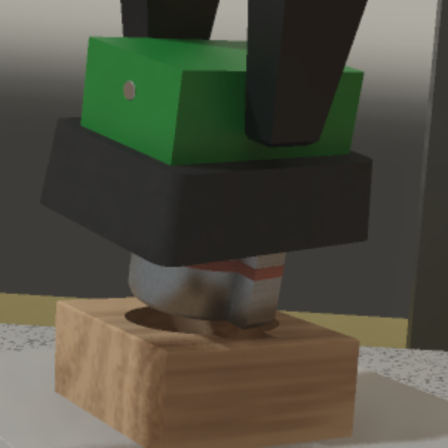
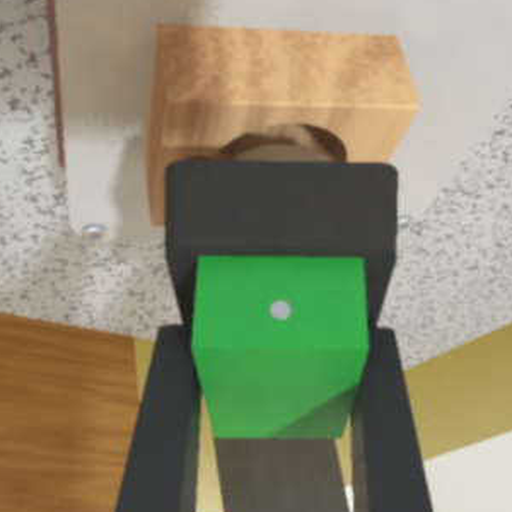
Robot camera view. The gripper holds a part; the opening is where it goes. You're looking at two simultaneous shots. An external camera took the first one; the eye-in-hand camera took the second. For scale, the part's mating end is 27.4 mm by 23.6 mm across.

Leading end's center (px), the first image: (197, 295)
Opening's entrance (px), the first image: (202, 318)
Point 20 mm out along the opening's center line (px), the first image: (208, 200)
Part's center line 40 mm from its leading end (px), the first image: (231, 55)
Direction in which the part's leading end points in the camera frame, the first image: [-0.16, 0.90, 0.40]
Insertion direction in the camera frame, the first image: [-0.07, 0.97, 0.24]
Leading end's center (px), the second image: (280, 185)
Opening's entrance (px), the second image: (276, 171)
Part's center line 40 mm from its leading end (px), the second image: (278, 400)
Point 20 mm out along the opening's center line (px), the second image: (297, 266)
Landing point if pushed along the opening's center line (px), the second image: (276, 167)
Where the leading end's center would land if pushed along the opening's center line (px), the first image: (196, 319)

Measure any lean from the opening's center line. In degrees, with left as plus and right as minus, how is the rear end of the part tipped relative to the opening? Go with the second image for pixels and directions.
+10°

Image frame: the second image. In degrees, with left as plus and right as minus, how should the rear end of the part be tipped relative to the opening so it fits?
-10°

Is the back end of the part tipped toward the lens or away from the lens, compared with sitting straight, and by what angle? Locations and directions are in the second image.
Toward the lens, 4°

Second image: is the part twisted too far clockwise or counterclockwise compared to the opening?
counterclockwise

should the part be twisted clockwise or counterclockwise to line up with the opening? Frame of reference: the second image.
clockwise

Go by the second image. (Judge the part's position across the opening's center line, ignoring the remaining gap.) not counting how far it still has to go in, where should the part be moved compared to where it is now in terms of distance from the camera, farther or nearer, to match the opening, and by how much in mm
farther, 1.3 mm

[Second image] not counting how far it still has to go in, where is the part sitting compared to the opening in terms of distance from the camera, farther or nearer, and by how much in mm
nearer, 1.3 mm

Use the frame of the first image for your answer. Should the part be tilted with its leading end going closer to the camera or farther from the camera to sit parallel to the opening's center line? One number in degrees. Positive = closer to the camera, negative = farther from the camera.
10

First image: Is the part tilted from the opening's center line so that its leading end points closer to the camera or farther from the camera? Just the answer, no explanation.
Farther
